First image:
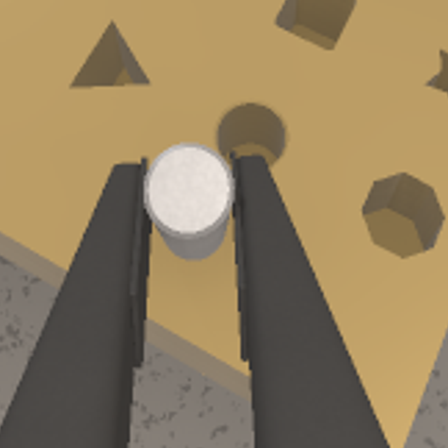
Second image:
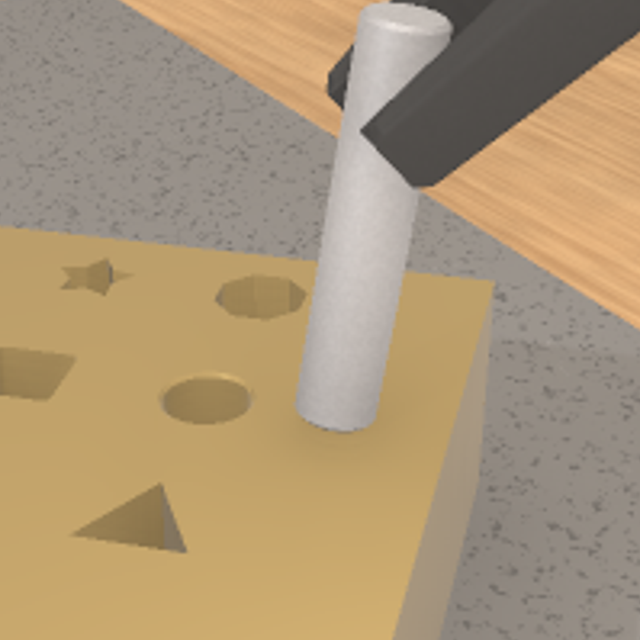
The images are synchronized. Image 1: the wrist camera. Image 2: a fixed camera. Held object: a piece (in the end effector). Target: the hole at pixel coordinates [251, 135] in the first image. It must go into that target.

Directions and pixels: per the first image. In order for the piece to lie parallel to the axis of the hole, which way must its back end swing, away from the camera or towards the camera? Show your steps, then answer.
Bottom at (194, 225)
50 mm back along its center line: (189, 195)
If it were straight, that would be at (179, 136)
The difference has a component of 58.1 px towards the camera
At about 7.43 px/mm, that's 58.1 / 7.43 = 7.8 mm
Its back end leans asin(7.8 / 50) = 9° that way, so its bottom points away from the camera
Answer: away

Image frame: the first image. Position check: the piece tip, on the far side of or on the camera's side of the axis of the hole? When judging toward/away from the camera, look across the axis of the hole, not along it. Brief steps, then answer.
The first image: bottom at (194, 225), hole at (251, 135)
The second image: bottom at (334, 413), hole at (206, 397)
Let g be the gap along the axis, d the offset away from the first image's camera, and s the offset to the right in the first image
s ≈ -11.3 mm
In the first image it looks -15.7 mm out along the axis: 0.31 g + 0.95 d + 0.09 s = -15.7
In the second image it looks -2.9 mm out along the axis: 0.84 g - 0.13 d + 0.52 s = -2.9
Solving: g = 1.1 mm, d = -15.8 mm
Answer: camera's side
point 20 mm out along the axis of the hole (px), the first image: (252, 98)
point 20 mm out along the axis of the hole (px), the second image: (202, 276)
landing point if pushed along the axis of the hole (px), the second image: (334, 420)
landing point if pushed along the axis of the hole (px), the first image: (194, 227)

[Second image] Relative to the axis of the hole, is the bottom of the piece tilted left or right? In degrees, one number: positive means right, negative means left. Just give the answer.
-8

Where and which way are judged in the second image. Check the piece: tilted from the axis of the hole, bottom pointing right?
no

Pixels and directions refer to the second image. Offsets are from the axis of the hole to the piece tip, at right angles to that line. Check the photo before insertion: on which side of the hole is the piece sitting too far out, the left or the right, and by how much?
The right, 18.4 mm

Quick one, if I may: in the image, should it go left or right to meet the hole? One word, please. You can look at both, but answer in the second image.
left

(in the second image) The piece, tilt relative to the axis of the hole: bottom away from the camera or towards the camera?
towards

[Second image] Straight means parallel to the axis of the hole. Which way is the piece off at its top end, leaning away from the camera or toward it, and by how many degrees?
Away from the camera, 4°
